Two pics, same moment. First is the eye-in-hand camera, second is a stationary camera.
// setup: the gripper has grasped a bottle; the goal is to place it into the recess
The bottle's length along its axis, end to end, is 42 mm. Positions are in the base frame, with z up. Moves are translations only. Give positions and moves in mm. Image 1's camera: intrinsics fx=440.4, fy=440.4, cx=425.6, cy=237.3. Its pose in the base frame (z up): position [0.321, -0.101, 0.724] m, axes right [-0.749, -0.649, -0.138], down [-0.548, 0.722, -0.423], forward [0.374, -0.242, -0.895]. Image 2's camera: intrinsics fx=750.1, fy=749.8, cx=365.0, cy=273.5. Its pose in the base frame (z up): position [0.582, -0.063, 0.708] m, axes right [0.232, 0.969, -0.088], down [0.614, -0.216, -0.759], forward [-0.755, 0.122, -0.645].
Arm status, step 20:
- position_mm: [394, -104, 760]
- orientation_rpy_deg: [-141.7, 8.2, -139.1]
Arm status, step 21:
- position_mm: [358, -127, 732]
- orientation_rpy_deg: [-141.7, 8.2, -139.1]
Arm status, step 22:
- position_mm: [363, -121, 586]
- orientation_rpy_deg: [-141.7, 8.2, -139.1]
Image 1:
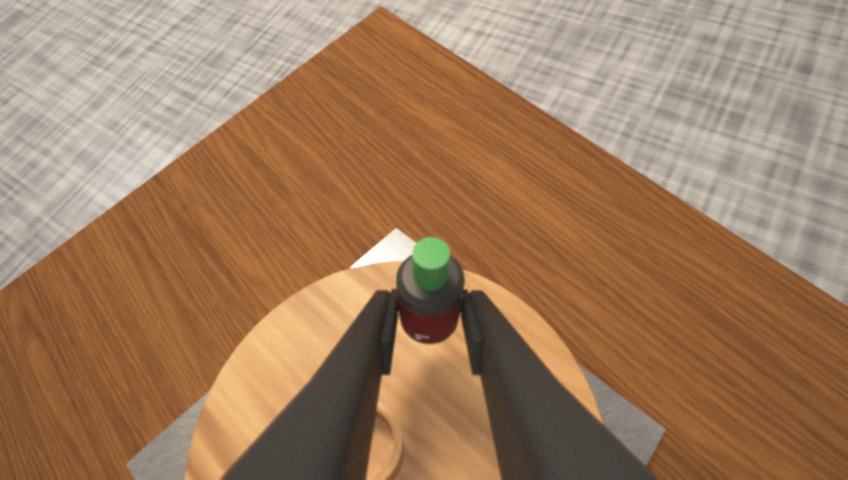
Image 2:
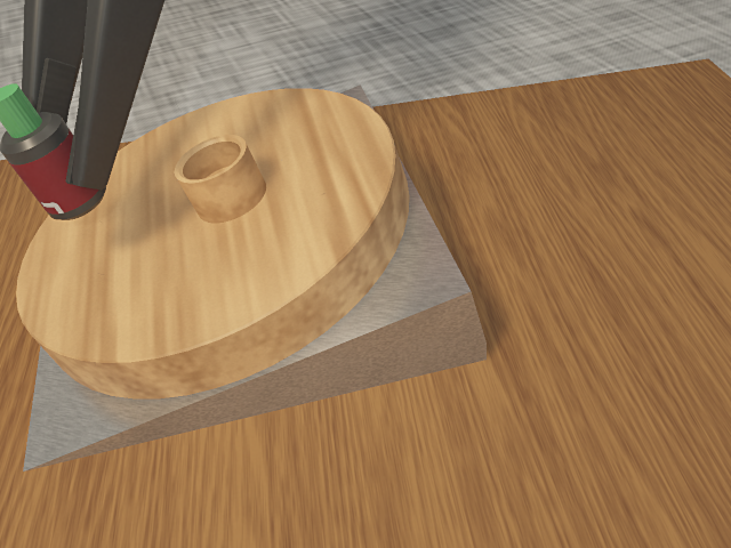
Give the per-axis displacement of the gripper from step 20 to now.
[-31, -17, -174]
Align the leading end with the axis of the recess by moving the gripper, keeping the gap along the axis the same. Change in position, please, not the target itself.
[-9, 42, 9]
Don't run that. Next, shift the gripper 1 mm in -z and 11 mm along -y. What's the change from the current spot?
[0, -11, -1]
